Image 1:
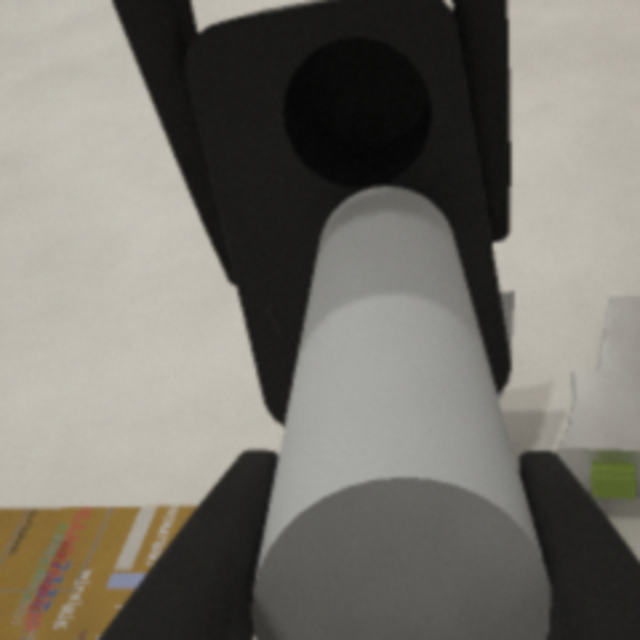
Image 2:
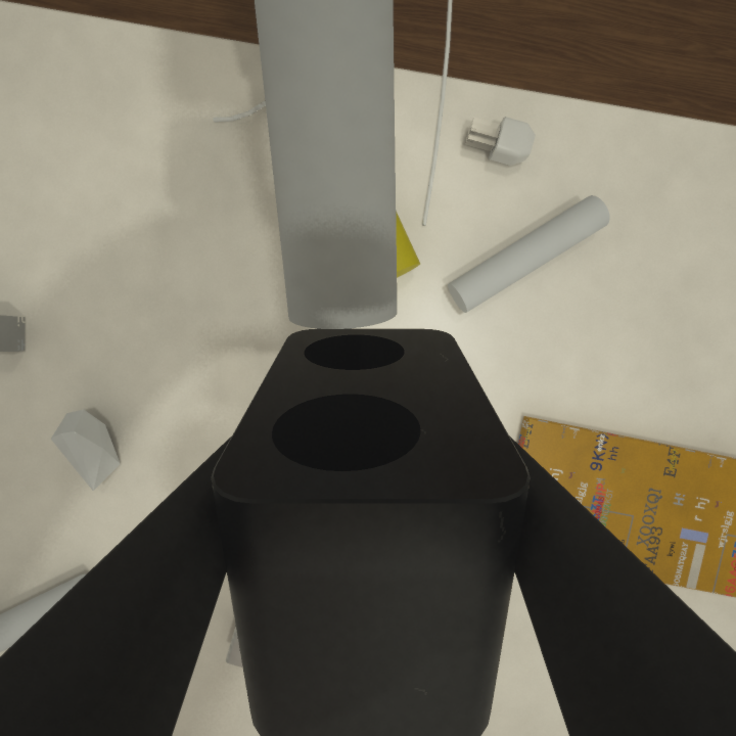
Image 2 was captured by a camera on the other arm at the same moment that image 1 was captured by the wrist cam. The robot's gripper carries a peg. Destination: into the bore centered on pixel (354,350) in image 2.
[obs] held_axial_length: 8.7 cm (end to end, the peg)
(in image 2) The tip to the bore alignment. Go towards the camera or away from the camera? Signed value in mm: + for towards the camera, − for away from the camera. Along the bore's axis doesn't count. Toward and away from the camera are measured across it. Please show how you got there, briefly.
Image 2: tip at (343,313), bore at (354,350)
Image 1: tip at (387,254), bore at (397,321)
Let g be the gap along the axis, d the offset away from image 2's camera, and s the offset to the right in image 2
s ≈ -2.0 mm
In image 2 it looks 6.3 mm out along the axis: 0.94 g + 0.35 d = 6.3
In image 1 it looks -9.0 mm out along the axis: 0.3 g + 0.91 d + 0.28 s = -9.0
Solving: g = 11.6 mm, d = -13.1 mm
=> -13.1

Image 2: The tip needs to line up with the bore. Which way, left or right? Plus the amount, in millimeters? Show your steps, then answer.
Tip at (343,313), bore at (354,350)
Gap along the axis ≈ 11.6 mm
Pushed straight in, it lands at (344,376)
Its miss has a component of 10.0 px left
Scale that way ≈ 5.14 px/mm
Offset = 10.0 / 5.14 = 1.9 mm
=> right, 1.9 mm
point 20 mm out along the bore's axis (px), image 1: (394,367)
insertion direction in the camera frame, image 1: [0.01, -0.31, 0.95]
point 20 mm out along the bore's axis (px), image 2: (352,252)
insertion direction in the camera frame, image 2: [0.00, 0.93, 0.37]
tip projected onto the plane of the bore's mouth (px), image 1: (389,234)

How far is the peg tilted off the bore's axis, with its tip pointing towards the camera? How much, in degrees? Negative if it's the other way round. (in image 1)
0
